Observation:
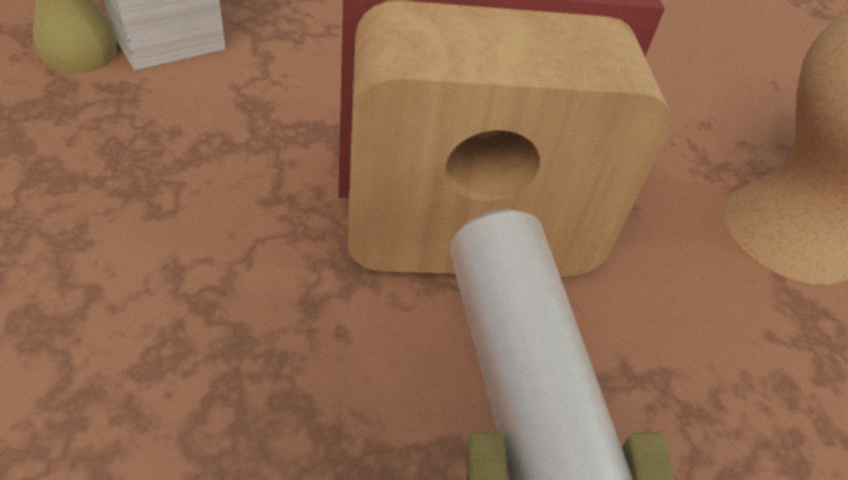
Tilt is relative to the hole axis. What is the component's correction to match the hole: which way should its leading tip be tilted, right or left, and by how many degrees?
Right, 7 degrees
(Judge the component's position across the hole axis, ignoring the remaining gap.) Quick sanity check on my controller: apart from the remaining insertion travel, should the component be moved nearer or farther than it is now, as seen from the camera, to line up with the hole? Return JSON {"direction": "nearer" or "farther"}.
{"direction": "nearer"}
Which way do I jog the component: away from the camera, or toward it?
toward
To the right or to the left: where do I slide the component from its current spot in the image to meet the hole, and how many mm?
To the right, 2.1 mm
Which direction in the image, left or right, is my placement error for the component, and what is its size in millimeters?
Left, 2.1 mm
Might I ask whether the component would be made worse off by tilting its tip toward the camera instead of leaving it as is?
Yes
